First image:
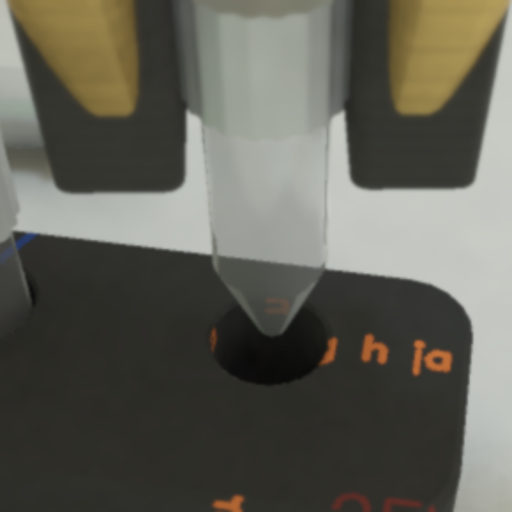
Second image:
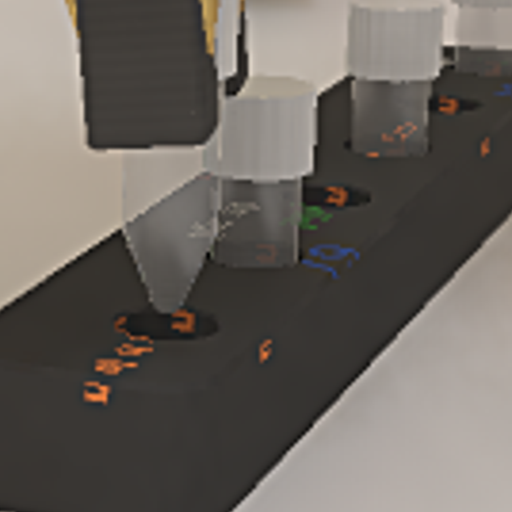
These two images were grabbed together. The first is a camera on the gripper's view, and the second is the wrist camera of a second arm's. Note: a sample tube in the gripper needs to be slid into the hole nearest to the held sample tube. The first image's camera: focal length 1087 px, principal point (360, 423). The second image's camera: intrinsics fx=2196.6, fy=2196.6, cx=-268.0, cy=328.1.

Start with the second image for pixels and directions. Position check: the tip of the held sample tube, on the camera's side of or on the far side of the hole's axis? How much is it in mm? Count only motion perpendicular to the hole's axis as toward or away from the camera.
Camera's side, 0.3 mm
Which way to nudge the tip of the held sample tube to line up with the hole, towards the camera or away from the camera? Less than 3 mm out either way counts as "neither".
neither
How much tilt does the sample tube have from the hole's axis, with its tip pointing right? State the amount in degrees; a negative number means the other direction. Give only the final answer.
0
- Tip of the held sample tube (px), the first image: (272, 326)
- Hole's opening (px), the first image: (269, 337)
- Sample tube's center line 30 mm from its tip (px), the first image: (264, 60)
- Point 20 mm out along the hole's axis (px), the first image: (264, 179)
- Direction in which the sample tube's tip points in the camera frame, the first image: [-0.04, 0.61, 0.79]
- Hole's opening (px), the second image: (167, 322)
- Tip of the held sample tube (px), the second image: (167, 309)
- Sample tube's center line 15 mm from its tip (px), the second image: (171, 181)
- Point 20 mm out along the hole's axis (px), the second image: (172, 151)
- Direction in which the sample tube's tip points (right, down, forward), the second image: [0.03, 0.95, 0.32]
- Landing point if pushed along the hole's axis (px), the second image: (166, 323)
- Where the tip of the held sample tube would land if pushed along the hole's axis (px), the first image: (272, 337)
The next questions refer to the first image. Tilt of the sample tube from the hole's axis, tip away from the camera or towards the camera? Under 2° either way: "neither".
neither
